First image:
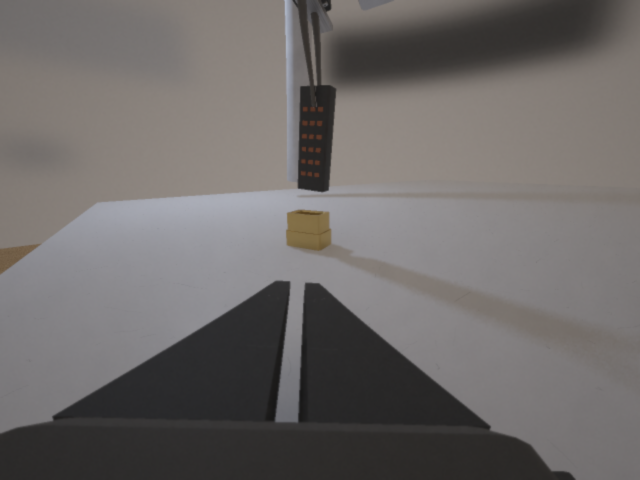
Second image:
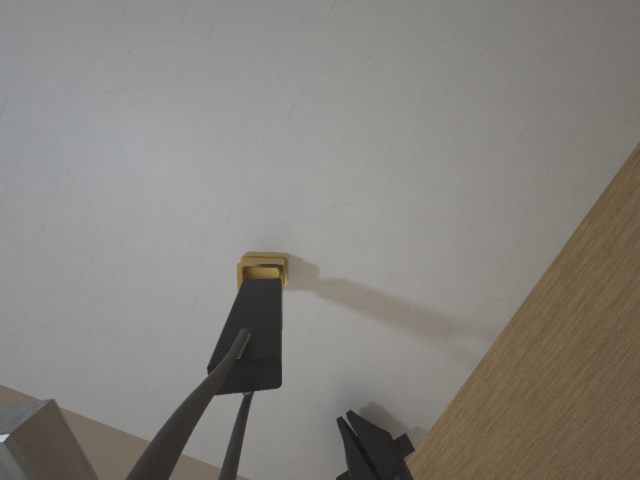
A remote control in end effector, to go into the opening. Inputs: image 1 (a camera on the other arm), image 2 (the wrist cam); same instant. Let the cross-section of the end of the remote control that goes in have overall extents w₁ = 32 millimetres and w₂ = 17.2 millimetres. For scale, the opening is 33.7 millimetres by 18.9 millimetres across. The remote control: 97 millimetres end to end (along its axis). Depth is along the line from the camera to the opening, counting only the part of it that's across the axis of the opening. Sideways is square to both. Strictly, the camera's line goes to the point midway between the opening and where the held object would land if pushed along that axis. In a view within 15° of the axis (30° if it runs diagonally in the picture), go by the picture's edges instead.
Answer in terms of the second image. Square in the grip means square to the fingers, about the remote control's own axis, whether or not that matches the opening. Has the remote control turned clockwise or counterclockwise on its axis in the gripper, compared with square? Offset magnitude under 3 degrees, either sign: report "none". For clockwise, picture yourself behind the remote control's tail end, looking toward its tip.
clockwise

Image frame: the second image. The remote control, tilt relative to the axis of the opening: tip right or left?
left

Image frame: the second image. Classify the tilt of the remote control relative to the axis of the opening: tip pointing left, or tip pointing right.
left

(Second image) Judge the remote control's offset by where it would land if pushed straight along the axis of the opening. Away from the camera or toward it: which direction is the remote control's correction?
Away from the camera.

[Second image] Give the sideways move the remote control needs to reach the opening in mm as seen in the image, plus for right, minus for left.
-6.2 mm

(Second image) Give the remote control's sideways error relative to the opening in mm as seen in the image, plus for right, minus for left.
+6.2 mm

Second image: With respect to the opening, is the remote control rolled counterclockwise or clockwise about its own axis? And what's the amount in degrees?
counterclockwise, 2 degrees

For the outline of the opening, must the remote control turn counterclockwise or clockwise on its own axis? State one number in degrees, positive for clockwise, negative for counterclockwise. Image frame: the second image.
2

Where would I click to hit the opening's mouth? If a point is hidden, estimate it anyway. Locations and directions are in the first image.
(308, 212)

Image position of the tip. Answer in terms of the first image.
(313, 189)

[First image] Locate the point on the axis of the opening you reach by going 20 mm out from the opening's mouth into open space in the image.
(307, 194)

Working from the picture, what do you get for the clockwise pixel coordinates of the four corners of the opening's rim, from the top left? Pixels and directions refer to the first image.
(291, 212), (300, 210), (325, 212), (317, 215)

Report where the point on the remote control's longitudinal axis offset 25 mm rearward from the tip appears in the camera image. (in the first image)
(314, 165)

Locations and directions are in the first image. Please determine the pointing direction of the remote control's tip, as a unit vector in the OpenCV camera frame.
[-0.06, 0.93, 0.37]

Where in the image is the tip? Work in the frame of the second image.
(262, 288)

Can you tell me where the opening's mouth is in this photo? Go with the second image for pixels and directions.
(260, 278)

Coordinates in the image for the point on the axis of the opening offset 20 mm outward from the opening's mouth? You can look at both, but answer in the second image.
(255, 285)

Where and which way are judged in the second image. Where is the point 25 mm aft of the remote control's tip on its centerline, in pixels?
(259, 302)

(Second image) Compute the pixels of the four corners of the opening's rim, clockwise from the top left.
(241, 267), (278, 268), (278, 288), (242, 287)

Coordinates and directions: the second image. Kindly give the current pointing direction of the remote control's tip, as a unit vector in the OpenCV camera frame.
[-0.14, -0.22, 0.96]

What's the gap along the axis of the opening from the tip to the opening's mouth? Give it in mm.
25.8 mm

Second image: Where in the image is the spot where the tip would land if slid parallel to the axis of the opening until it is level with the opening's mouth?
(267, 277)

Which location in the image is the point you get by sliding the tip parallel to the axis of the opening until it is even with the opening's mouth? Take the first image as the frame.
(313, 212)

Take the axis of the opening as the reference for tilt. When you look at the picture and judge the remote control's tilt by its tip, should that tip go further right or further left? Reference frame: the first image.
The tip should go further right.

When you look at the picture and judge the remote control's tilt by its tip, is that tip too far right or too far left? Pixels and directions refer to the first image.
The tip is too far left.
